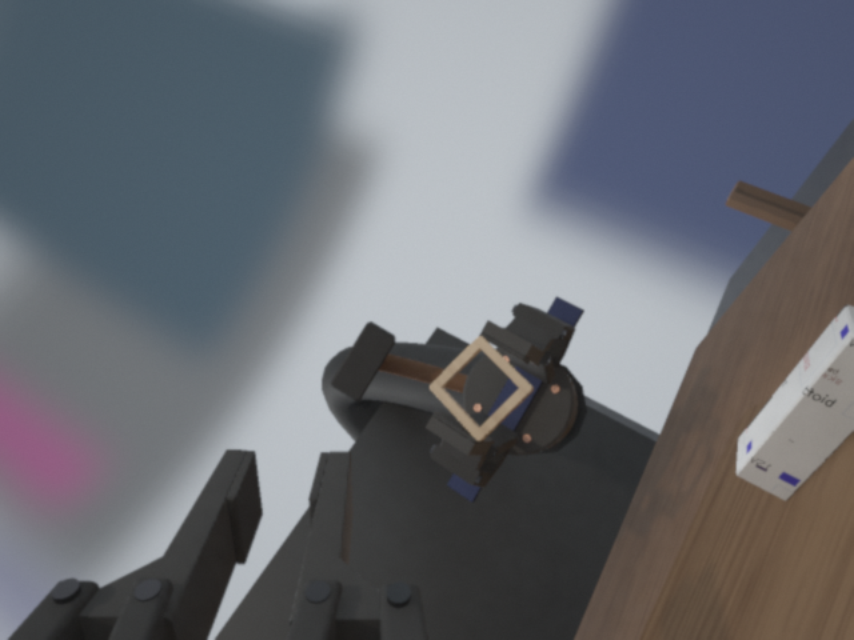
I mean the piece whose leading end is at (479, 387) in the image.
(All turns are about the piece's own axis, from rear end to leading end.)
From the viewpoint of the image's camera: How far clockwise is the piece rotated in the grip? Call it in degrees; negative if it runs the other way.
15

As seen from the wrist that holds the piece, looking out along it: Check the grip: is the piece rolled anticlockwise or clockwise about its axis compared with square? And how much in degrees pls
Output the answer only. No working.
anticlockwise, 15°

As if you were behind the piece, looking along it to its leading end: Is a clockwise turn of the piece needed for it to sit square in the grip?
yes
